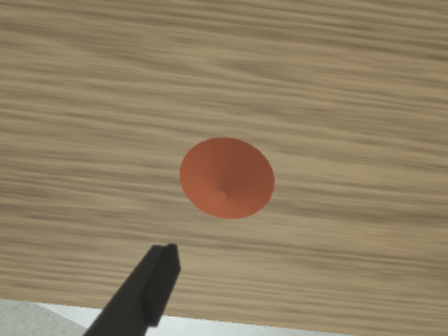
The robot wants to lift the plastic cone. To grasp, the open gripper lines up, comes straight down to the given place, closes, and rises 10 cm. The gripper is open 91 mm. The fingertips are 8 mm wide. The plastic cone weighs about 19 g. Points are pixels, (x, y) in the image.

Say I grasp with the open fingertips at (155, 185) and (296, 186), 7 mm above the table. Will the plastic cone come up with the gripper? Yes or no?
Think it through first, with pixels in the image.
Way in: clear.
The fingers overlap it by 12 mm from their tips.
They meet a corner or a slope.
That's too steep for friction to hold.
Answer: No
